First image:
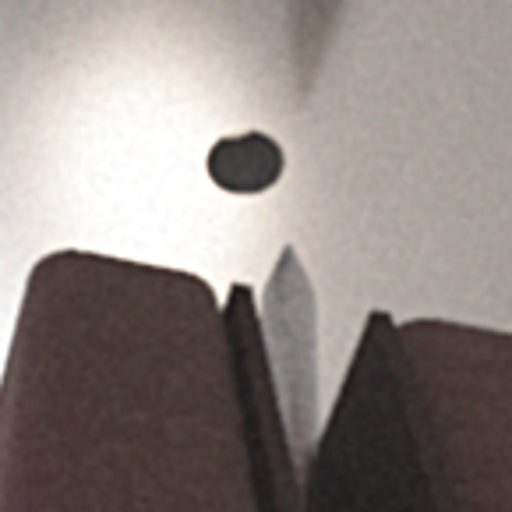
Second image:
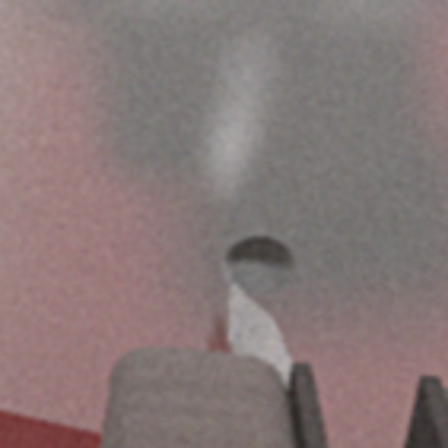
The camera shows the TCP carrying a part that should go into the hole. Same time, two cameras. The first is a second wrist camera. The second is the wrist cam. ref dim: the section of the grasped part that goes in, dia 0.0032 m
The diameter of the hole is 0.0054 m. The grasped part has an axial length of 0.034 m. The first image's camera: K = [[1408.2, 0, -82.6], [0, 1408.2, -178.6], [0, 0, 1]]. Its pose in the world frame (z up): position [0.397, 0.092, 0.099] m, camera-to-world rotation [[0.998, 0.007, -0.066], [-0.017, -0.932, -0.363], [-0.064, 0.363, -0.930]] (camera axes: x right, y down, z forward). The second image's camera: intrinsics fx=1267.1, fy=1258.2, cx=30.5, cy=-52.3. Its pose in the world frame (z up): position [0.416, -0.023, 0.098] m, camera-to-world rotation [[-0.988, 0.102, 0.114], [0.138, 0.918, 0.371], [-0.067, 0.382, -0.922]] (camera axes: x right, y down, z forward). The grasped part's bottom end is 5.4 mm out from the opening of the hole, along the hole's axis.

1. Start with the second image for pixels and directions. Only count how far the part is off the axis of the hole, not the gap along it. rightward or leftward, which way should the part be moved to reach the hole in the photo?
rightward
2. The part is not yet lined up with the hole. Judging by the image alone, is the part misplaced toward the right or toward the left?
Toward the left
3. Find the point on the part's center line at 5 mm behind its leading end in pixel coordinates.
[252, 332]
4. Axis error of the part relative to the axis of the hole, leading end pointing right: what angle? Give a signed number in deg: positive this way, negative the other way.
-10
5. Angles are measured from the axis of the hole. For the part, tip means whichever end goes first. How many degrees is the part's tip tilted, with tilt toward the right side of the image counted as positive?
-10°
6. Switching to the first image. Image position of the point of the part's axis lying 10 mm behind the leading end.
[289, 354]
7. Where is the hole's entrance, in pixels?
[244, 163]
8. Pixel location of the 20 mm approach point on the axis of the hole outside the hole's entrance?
[300, 382]
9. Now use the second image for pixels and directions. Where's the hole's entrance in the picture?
[258, 266]
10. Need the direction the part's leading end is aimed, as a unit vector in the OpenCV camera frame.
[-0.10, -0.37, 0.93]
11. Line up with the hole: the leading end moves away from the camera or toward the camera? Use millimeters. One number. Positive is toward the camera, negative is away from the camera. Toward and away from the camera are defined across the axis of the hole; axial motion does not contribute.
-3
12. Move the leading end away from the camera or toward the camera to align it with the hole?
away
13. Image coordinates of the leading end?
[233, 286]
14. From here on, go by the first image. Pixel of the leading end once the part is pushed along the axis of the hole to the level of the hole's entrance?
[274, 194]
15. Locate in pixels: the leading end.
[288, 246]
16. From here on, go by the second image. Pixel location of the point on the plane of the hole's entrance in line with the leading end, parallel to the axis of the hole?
[227, 241]
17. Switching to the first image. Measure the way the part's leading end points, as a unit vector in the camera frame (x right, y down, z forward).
[0.23, -0.35, 0.91]
